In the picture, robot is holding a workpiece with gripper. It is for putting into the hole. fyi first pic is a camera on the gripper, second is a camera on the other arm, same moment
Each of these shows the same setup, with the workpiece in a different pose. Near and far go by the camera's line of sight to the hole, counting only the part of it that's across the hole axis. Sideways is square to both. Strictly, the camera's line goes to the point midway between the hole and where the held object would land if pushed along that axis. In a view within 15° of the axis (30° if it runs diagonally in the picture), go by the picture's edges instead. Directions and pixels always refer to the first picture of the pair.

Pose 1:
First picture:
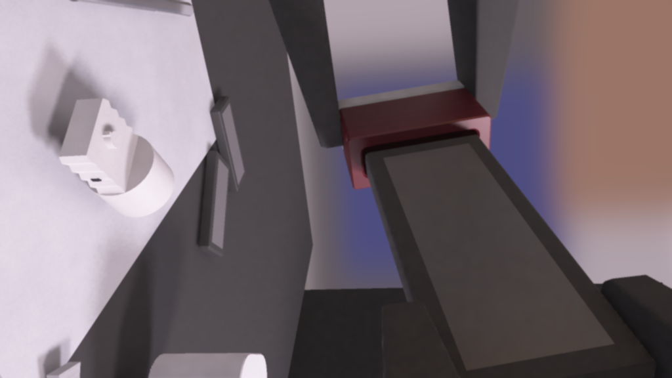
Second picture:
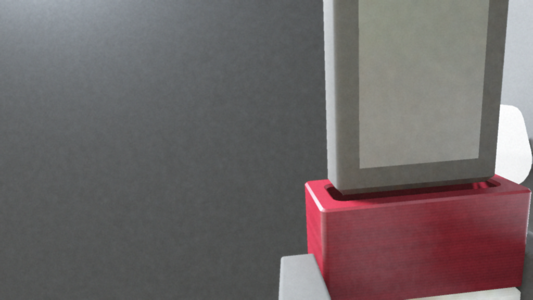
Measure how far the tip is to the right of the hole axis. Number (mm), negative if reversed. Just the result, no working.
0

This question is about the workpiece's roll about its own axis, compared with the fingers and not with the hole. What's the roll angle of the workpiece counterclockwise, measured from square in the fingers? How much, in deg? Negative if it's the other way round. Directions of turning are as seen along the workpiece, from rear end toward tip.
+5

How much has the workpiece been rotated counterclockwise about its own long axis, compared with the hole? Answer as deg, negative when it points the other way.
0

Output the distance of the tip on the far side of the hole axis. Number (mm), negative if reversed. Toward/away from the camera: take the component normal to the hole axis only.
0

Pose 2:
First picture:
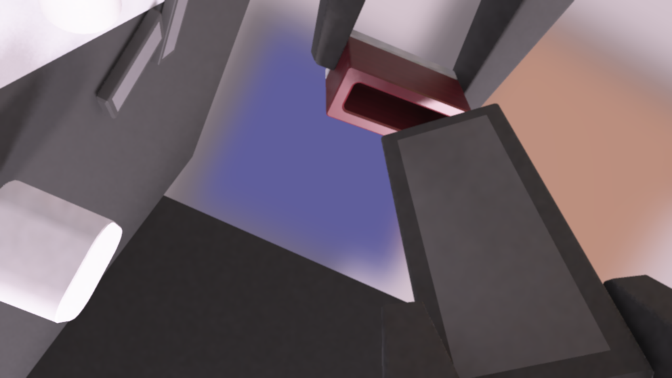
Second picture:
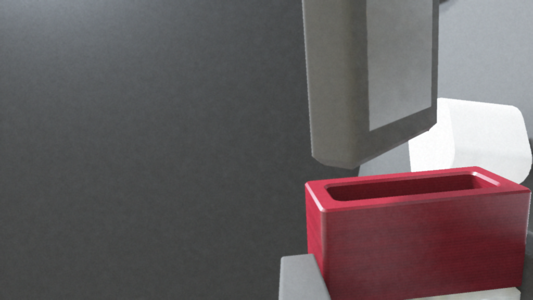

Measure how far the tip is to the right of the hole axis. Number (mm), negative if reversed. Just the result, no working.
+8

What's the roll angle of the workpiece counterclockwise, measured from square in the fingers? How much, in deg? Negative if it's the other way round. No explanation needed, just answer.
+16

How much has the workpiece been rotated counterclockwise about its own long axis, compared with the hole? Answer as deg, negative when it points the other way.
+41

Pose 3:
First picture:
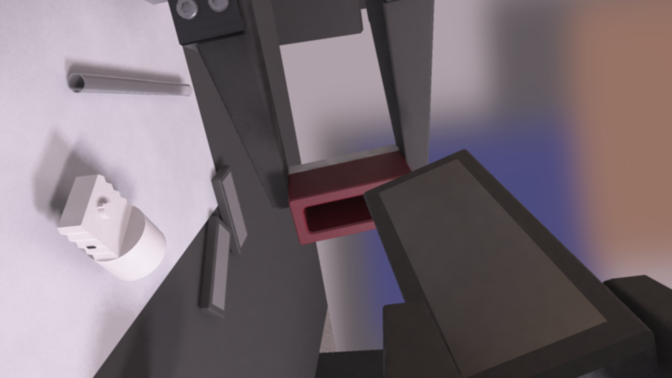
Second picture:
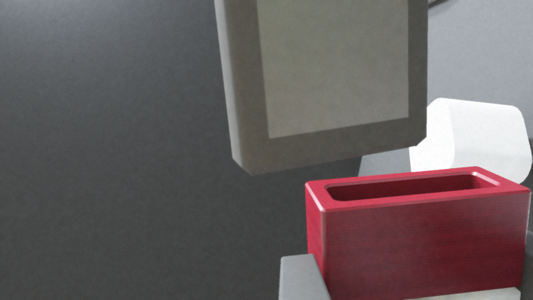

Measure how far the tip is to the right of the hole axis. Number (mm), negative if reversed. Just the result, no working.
+18

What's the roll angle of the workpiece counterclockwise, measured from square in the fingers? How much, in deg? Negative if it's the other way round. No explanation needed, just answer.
+19

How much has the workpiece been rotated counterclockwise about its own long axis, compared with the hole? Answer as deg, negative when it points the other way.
+12

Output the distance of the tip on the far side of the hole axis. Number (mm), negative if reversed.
-7
